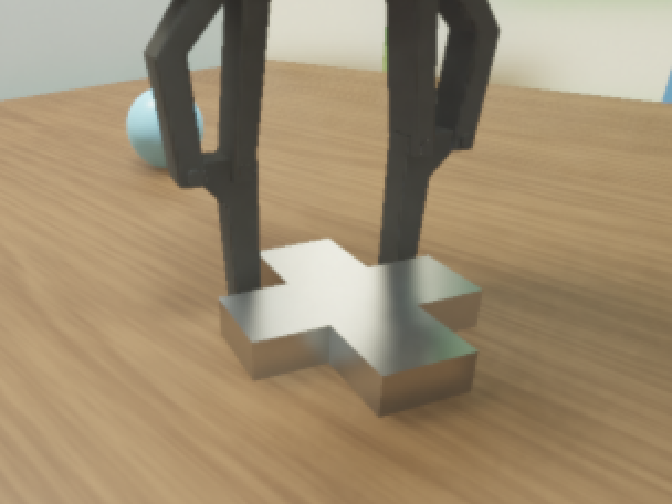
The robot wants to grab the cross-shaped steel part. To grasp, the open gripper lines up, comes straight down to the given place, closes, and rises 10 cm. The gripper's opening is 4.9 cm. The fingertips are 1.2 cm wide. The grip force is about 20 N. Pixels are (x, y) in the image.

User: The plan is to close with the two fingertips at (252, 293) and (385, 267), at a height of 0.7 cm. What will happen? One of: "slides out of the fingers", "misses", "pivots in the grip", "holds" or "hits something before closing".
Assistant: holds
